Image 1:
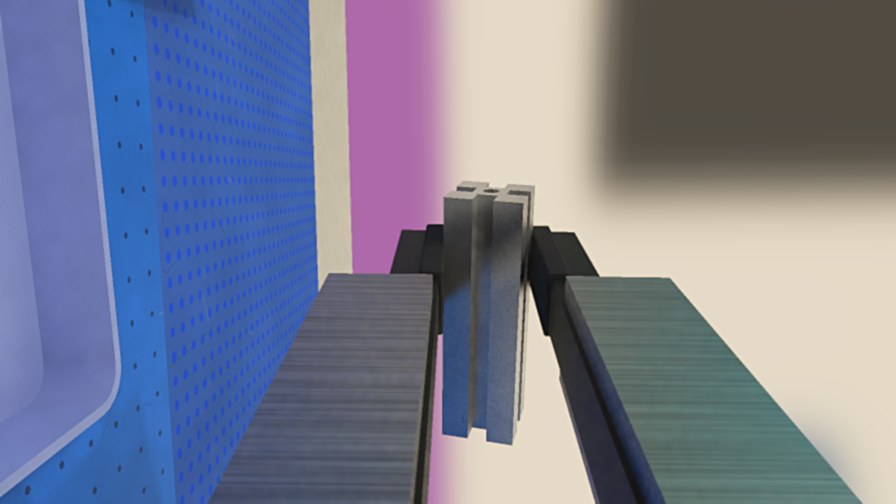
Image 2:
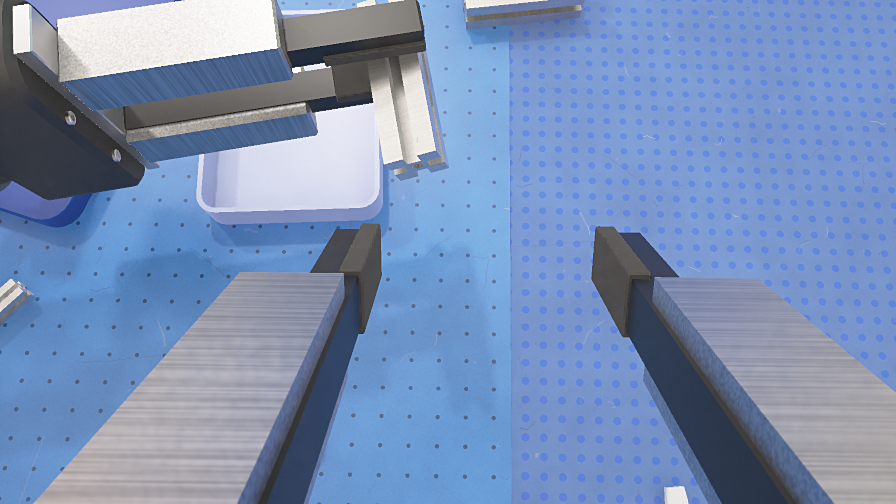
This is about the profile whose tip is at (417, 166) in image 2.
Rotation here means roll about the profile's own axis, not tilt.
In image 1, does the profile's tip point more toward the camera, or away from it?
away
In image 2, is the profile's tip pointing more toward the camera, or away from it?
toward
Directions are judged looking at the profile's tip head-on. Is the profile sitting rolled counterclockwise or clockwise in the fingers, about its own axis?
counterclockwise
